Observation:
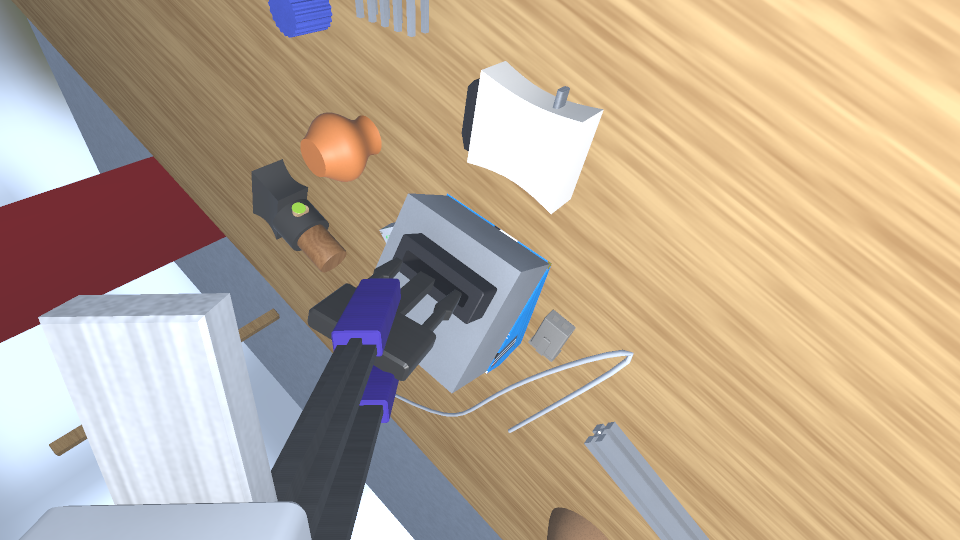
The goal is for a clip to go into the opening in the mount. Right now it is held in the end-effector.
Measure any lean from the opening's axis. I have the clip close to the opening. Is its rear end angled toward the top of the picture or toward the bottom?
Bottom

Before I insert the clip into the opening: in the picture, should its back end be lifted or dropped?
Lifted

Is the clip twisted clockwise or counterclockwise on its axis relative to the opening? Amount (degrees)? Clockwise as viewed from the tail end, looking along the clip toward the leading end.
Counterclockwise, 1°

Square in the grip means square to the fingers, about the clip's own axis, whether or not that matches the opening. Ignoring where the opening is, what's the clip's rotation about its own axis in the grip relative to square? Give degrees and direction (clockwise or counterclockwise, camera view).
22° clockwise

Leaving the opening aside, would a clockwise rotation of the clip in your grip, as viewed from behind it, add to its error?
Yes
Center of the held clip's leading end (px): (426, 279)
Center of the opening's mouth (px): (434, 278)
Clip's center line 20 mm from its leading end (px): (402, 302)
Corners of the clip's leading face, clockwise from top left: (395, 256), (462, 293), (458, 303), (392, 267)
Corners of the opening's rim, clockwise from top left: (407, 249), (469, 296), (462, 308), (401, 261)
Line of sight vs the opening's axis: 35°
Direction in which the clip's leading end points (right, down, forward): [0.38, -0.42, 0.82]
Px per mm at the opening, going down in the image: 2.3
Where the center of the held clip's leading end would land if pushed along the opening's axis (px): (434, 278)
